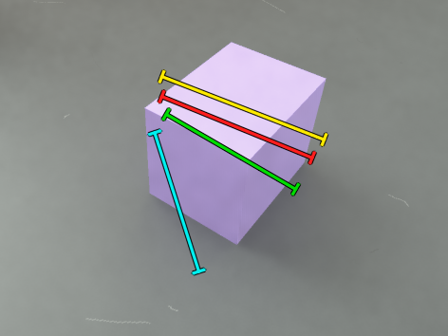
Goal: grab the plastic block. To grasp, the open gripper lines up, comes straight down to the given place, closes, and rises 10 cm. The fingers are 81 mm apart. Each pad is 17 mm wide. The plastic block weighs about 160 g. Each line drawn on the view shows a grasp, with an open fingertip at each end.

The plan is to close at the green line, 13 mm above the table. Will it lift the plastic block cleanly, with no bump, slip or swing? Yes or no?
Yes
